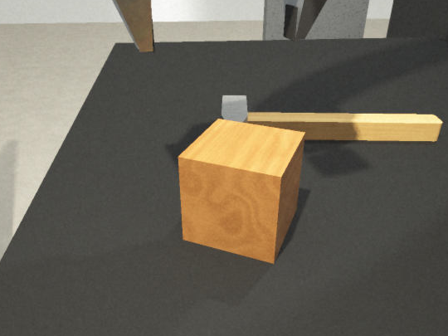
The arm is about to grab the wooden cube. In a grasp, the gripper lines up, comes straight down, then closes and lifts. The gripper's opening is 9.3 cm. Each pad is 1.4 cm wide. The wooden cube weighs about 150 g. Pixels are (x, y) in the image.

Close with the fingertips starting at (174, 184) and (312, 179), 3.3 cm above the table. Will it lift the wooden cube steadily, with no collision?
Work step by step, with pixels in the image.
Way in: clear.
The fingers overlap it by 2.9 cm from their tips.
Width at the pads: 7.9 cm
Once gripped, the pads press on it about 5° from head-on.
Weight: about 150 g
Center of mass: (244, 186), 0.4 cm horizontally from the middle of where it's gripped
The pads can hold that.
Answer: Yes
